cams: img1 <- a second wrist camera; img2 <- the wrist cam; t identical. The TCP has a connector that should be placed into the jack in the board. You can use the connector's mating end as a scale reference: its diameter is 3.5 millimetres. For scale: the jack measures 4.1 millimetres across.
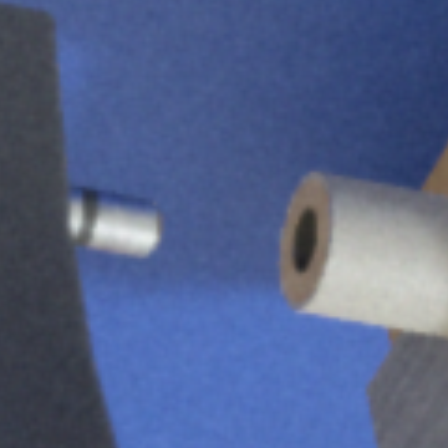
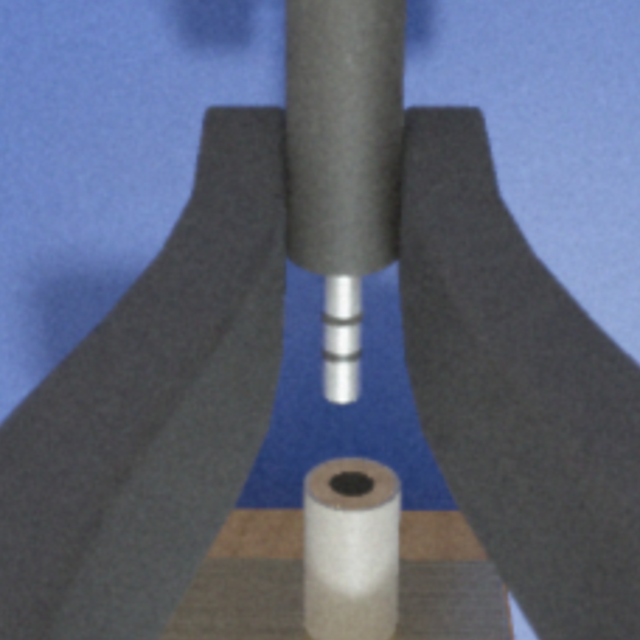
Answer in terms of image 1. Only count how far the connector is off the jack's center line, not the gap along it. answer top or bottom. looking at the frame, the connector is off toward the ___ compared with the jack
bottom
